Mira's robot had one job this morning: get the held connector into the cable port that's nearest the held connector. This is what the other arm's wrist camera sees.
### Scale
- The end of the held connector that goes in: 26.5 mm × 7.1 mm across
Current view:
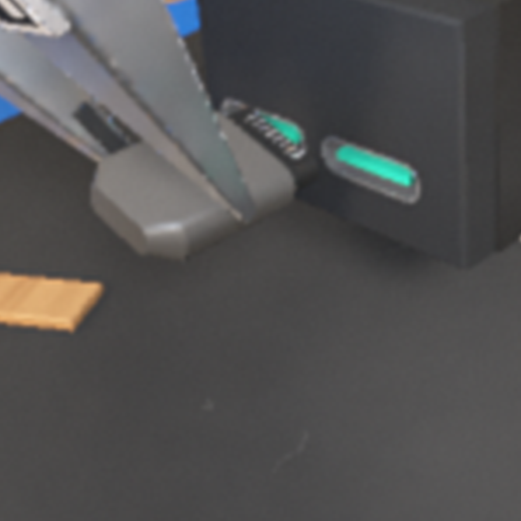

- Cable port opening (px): [262, 128]
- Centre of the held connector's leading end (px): [280, 143]
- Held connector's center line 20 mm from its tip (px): [215, 174]
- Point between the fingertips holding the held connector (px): [200, 203]
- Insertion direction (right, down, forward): [0.66, -0.40, 0.63]
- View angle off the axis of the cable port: 54°
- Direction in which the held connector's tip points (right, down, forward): [0.67, -0.38, 0.64]
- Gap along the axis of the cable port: 0.3 mm
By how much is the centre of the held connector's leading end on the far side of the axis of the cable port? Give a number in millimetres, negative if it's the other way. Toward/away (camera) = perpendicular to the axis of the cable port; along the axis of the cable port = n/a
-4.0
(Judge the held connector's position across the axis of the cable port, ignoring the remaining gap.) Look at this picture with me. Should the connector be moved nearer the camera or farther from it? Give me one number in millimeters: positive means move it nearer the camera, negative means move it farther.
-4.0 mm
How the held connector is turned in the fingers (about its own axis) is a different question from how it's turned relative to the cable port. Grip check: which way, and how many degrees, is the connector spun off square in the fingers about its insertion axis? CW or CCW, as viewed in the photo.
CW 27°
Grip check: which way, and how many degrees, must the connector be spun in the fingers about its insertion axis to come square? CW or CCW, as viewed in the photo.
CCW 27°
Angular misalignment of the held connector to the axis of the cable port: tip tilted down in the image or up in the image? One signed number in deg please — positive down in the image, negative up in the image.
1
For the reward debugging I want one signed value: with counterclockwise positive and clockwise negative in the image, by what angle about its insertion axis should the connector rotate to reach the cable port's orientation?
19°
